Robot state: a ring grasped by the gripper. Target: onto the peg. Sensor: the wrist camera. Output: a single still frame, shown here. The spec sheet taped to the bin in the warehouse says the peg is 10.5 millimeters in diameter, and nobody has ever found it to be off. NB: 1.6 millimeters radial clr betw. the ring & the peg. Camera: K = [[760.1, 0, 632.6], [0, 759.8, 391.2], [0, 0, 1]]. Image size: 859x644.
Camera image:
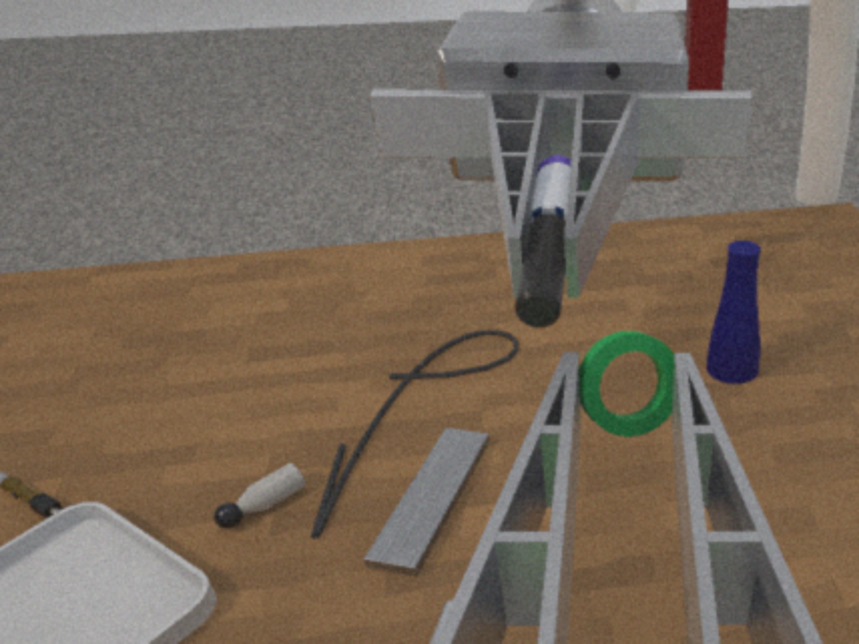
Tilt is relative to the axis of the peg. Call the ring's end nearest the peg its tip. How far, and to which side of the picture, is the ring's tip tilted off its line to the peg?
17° to the left
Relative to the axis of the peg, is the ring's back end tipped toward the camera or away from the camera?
toward
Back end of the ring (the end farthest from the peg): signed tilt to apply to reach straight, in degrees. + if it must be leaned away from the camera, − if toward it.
27°
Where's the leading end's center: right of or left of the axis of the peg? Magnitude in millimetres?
right, 19.7 mm
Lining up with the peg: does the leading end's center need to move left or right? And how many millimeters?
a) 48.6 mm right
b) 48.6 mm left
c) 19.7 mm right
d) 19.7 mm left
d
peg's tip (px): [537, 312]
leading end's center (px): [625, 381]
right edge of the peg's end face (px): [555, 313]
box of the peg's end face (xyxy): [519, 296, 555, 326]
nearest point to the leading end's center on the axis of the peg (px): [526, 380]
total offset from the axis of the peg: 19.8 mm
